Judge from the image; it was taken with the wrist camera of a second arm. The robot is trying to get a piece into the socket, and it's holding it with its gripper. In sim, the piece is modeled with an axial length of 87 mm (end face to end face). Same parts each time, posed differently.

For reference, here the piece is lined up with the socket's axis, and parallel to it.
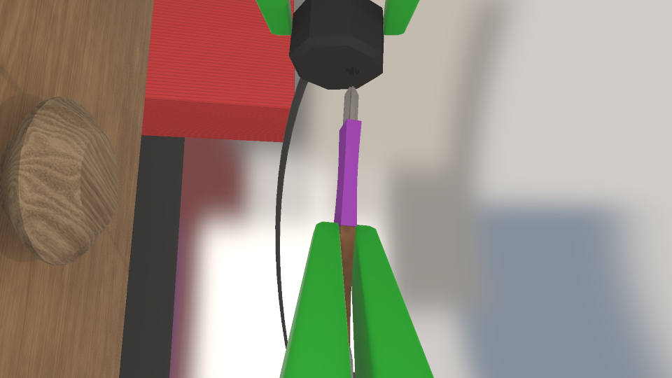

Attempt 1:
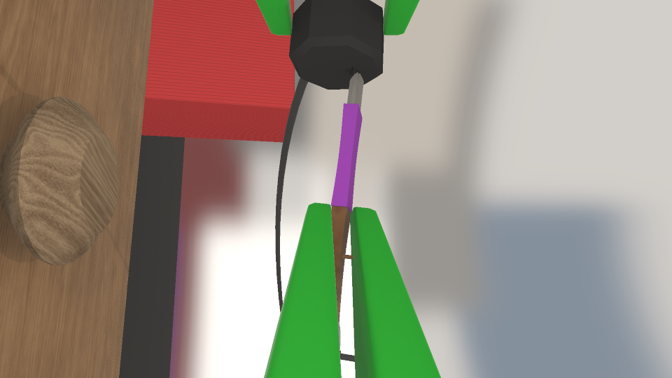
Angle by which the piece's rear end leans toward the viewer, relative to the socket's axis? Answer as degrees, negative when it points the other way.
1
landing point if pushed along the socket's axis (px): [357, 72]

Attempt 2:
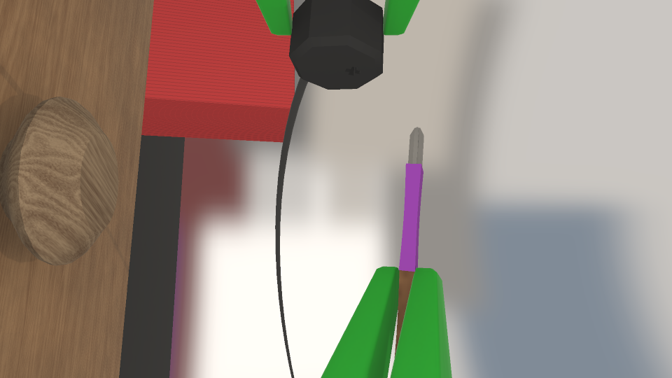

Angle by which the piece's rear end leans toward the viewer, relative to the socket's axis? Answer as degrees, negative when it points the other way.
-3
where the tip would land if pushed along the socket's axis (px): [417, 80]

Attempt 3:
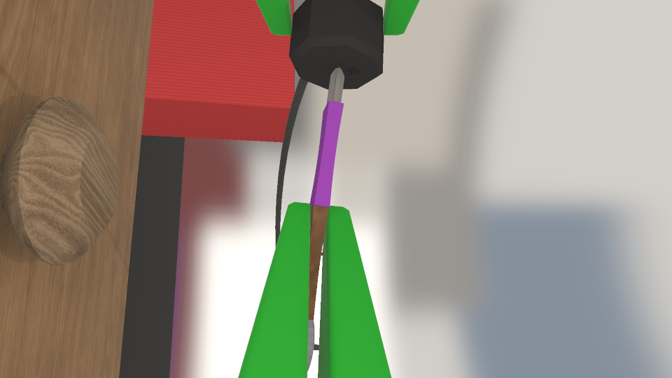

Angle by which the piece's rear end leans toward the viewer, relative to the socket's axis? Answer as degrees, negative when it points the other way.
-4
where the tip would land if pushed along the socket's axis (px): [338, 68]

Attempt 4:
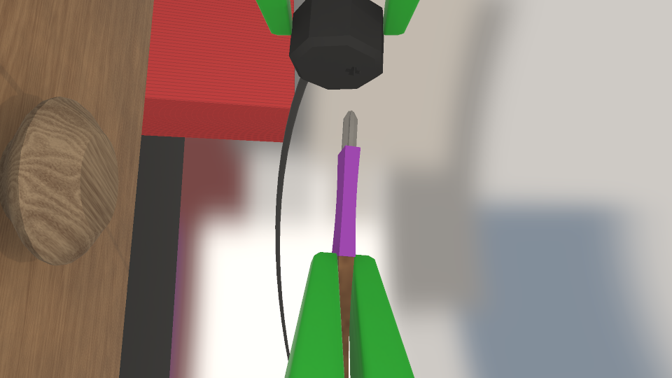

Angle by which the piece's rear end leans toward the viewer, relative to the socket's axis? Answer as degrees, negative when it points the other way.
0
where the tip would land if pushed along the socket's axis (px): [353, 70]

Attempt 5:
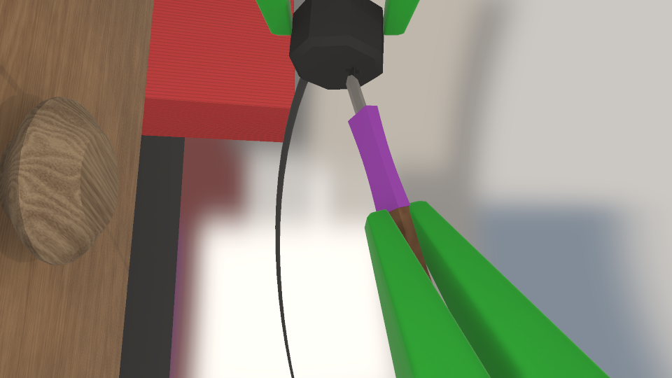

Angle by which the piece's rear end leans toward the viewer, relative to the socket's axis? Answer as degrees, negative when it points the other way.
-1
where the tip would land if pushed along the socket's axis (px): [350, 68]

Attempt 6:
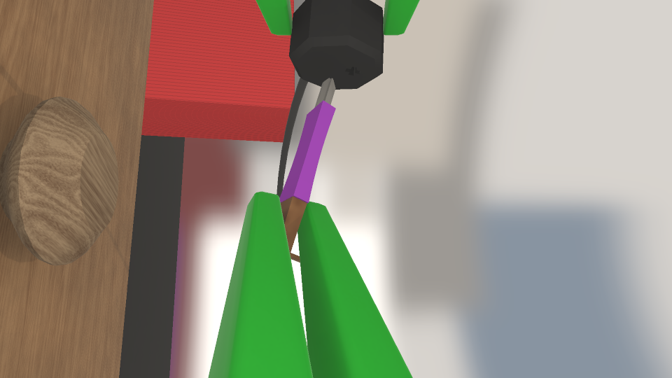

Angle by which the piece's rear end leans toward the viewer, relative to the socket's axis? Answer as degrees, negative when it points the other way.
13
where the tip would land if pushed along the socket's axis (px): [331, 70]

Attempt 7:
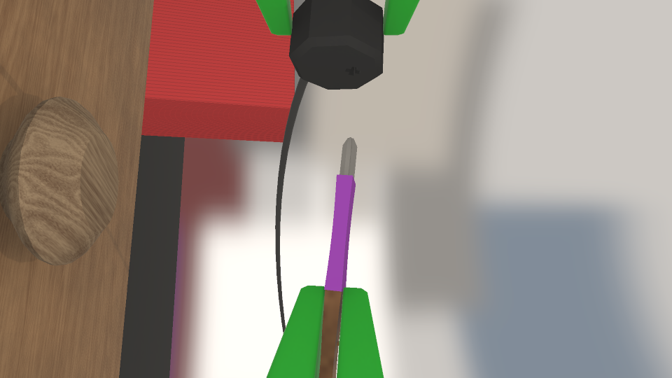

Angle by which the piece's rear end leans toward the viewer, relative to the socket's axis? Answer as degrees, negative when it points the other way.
1
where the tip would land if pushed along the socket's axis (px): [354, 69]
